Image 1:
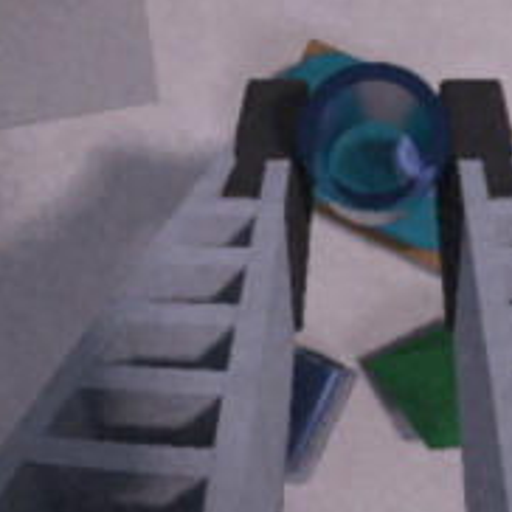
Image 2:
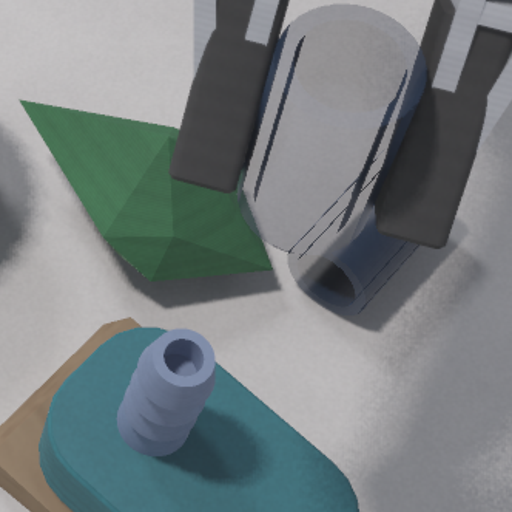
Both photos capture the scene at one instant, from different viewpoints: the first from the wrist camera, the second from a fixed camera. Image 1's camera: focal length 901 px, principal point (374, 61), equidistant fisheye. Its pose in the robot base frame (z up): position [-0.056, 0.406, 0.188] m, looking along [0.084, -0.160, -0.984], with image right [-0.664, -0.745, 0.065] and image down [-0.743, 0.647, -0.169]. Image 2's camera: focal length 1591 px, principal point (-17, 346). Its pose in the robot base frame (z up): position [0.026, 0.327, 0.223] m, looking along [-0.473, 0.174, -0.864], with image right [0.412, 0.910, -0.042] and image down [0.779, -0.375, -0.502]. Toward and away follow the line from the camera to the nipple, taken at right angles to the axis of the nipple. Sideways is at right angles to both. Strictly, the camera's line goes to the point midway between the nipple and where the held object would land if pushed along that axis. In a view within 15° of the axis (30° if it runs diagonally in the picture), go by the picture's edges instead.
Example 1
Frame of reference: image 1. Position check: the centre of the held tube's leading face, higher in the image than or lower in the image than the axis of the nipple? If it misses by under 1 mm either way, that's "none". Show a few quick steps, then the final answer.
Leading end at (374, 165), nipple at (424, 153)
Gap along the axis ≈ 35.2 mm
Pushed straight on, it lands at (390, 191)
Its miss has a component of 38.1 px toward the bottom of the picture
Scale that way ≈ 6.07 px/mm
Offset = 38.1 / 6.07 = 6.3 mm
Answer: lower

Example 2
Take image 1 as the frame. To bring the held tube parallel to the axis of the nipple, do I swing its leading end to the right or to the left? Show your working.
Leading end at (374, 165)
20 mm back along its center line: (374, 143)
If it were straight, that would be at (358, 141)
The difference has a component of 15.1 px to the right
At about 9.72 px/mm, that's 15.1 / 9.72 = 1.6 mm
Its tail end leans asin(1.6 / 20) = 5° that way, so its leading end points to the left
Answer: right
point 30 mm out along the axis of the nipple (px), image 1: (418, 122)
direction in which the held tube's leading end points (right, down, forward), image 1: [0.00, 0.23, 0.97]
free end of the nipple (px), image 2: (183, 357)
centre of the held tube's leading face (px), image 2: (303, 198)
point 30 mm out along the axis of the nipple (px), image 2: (233, 252)
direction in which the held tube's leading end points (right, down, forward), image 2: [0.00, 0.44, 0.90]
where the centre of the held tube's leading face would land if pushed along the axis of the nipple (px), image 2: (234, 328)

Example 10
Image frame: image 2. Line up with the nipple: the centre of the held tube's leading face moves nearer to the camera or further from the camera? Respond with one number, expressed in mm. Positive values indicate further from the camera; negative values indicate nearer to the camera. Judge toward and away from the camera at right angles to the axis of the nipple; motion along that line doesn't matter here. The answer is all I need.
-7.1

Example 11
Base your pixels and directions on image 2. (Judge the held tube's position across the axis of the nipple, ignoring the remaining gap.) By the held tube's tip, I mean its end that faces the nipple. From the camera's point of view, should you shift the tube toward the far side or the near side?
The near side

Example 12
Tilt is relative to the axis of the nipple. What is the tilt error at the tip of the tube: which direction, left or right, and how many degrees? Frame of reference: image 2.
Right, 5°

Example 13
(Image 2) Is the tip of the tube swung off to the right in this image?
Yes.
